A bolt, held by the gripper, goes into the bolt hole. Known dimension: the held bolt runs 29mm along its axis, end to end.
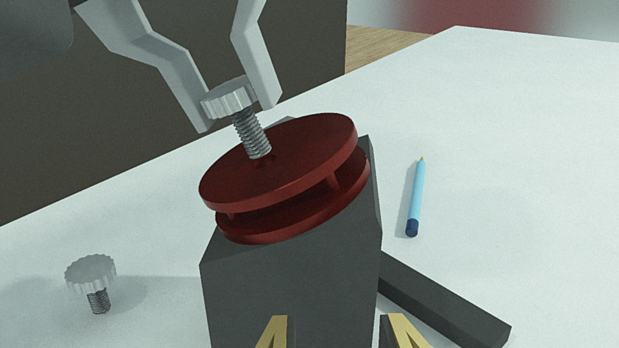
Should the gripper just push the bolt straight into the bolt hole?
Yes. It's lined up and straight, so push it straight in.
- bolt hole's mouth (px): (264, 161)
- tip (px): (260, 152)
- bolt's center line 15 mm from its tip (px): (244, 120)
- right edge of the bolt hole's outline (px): (276, 156)
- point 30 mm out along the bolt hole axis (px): (231, 95)
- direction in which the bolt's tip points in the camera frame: [0.37, 0.83, 0.42]
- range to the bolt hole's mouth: 18.2 cm
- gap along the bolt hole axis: 4 mm
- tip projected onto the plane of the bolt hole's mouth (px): (265, 161)
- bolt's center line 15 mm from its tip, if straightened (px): (244, 120)
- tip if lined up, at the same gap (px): (260, 152)
